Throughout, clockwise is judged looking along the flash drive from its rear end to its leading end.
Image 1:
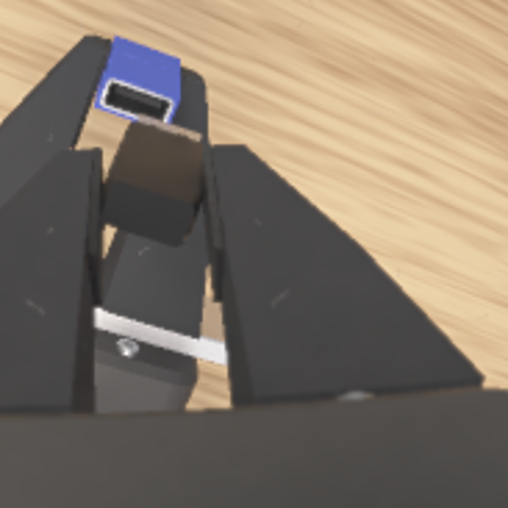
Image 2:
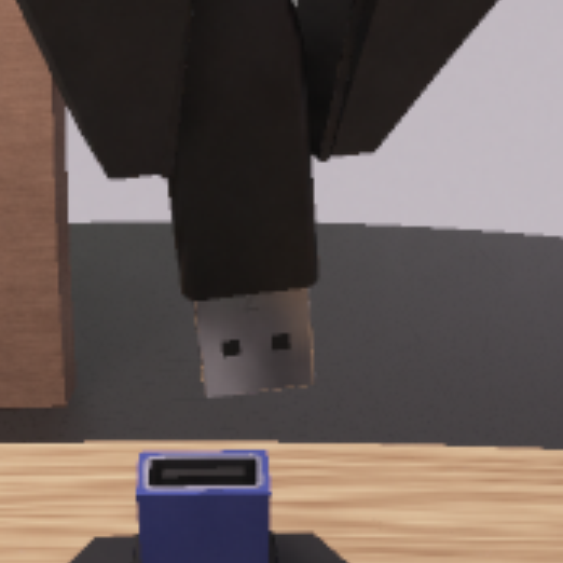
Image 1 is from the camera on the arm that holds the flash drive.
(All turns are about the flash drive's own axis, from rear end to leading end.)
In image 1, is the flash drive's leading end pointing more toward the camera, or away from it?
Away

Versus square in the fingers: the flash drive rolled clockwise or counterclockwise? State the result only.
Clockwise
